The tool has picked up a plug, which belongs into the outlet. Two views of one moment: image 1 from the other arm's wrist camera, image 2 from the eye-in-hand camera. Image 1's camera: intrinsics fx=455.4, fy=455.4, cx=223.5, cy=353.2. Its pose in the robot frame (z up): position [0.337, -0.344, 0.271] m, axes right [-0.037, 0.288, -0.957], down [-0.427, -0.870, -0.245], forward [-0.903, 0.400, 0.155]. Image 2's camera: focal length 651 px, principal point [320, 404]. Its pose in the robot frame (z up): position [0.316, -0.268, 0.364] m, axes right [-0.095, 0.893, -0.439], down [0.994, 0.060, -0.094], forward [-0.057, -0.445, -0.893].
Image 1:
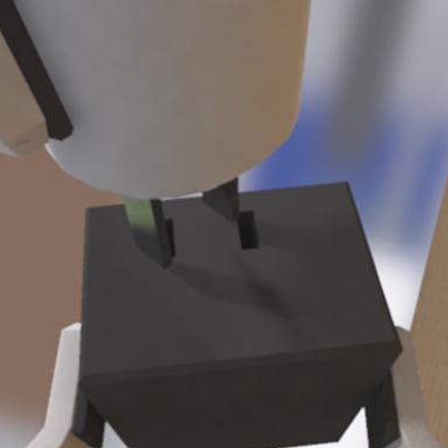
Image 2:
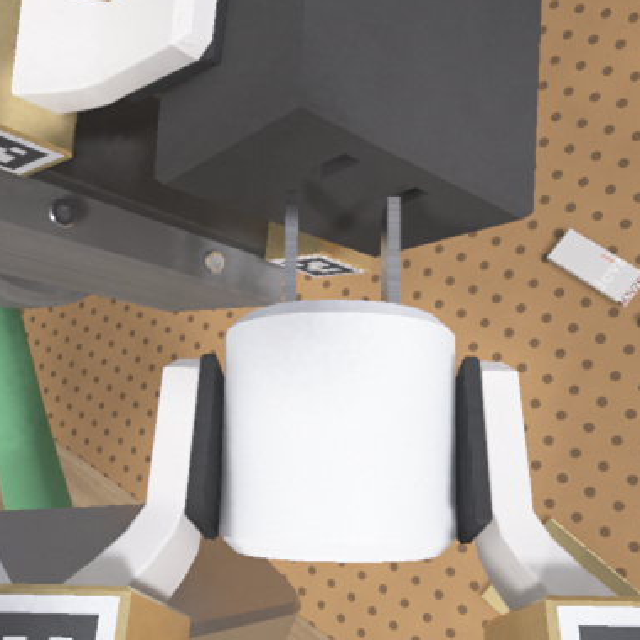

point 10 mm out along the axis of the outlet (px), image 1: [201, 182]
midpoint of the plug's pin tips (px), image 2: [341, 203]
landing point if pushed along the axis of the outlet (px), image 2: [342, 181]
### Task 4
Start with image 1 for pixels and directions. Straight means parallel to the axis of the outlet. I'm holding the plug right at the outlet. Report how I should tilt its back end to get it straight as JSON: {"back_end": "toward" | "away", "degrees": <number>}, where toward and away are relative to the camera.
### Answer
{"back_end": "toward", "degrees": 4.2}
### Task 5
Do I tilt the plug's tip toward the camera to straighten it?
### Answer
No.
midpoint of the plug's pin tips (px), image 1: [188, 233]
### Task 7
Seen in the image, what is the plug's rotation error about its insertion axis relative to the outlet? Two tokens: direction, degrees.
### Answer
anticlockwise 37.6
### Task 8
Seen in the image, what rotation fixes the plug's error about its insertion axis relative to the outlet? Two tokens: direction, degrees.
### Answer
clockwise 37.6
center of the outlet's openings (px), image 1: [206, 234]
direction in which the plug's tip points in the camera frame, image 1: [0.04, 0.52, 0.85]
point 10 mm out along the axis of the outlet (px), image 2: [364, 259]
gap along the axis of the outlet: 2.8 mm
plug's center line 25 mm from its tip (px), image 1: [163, 42]
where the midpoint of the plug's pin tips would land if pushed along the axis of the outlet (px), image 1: [190, 246]
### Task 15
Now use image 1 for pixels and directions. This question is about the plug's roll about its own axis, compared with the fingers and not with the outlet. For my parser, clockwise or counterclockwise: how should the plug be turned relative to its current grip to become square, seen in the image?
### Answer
counterclockwise
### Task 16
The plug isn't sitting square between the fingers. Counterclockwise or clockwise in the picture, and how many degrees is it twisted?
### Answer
Clockwise, 5.0°
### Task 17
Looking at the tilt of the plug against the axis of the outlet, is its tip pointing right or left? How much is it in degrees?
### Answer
0.0°
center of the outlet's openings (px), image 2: [368, 183]
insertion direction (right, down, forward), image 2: [0.06, -1.00, 0.07]
